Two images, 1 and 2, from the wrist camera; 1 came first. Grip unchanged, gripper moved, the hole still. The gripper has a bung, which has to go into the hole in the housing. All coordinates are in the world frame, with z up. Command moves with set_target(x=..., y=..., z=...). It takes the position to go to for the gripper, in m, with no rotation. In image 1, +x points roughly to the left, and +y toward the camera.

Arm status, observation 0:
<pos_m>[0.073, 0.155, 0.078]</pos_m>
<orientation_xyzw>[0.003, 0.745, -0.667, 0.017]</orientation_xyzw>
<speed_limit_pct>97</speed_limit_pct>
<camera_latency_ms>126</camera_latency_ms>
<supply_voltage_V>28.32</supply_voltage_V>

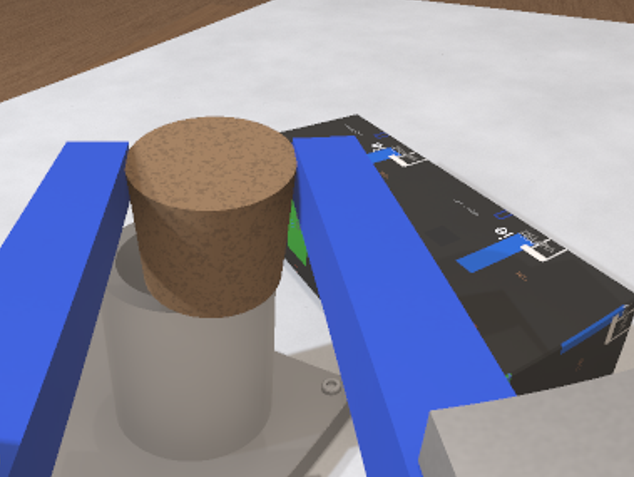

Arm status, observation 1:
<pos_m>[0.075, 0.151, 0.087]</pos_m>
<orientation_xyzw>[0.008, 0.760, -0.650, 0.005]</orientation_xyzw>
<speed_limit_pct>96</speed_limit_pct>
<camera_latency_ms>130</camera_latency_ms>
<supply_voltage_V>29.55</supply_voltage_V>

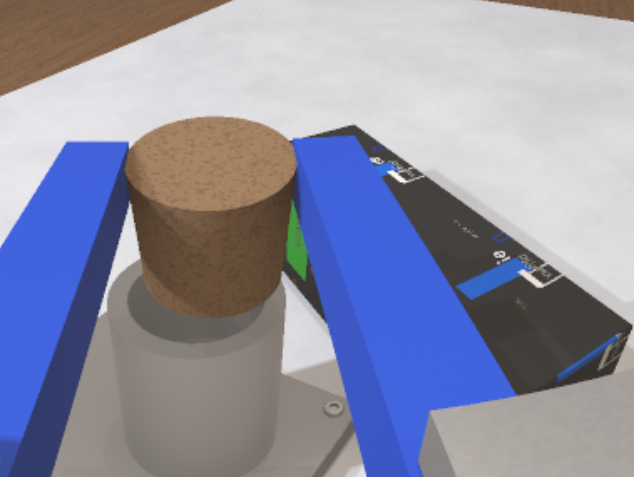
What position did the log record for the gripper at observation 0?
[0.073, 0.155, 0.078]
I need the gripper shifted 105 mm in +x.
set_target(x=0.180, y=0.151, z=0.087)
